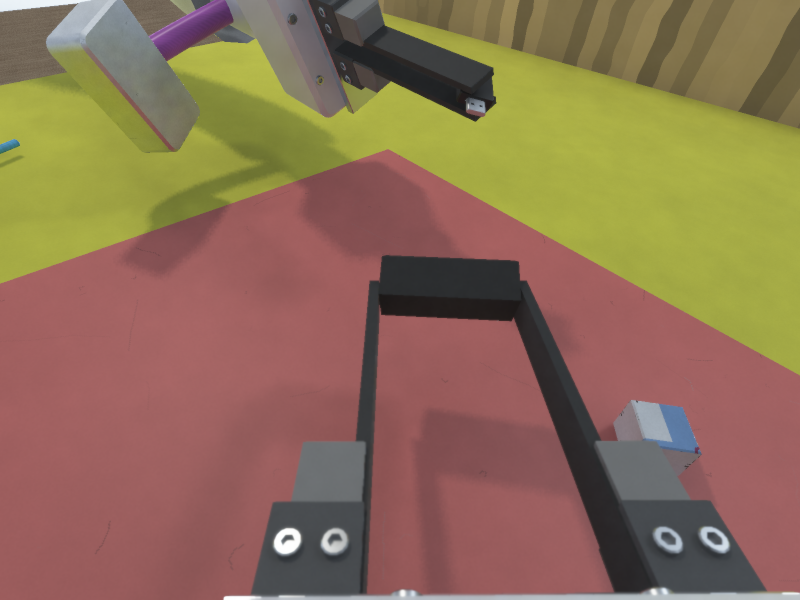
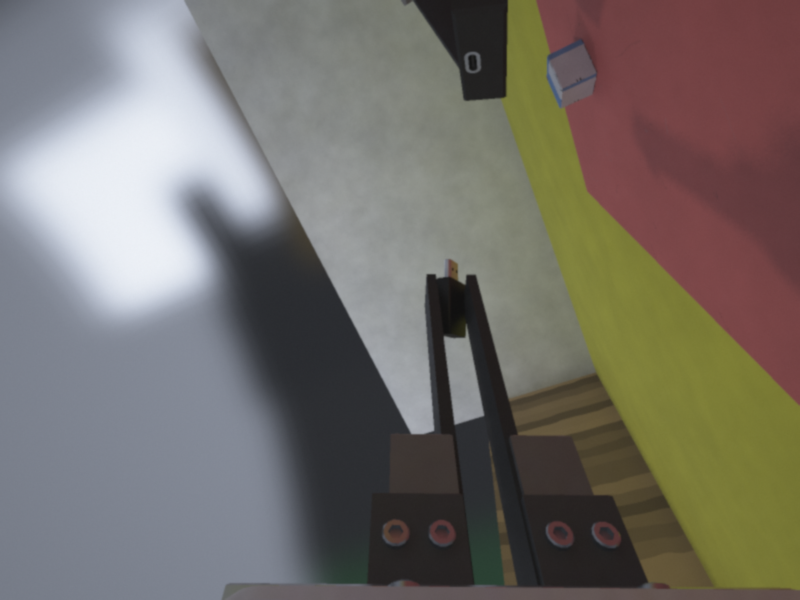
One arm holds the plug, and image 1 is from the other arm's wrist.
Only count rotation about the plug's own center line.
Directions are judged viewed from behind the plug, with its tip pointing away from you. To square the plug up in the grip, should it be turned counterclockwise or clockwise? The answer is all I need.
clockwise
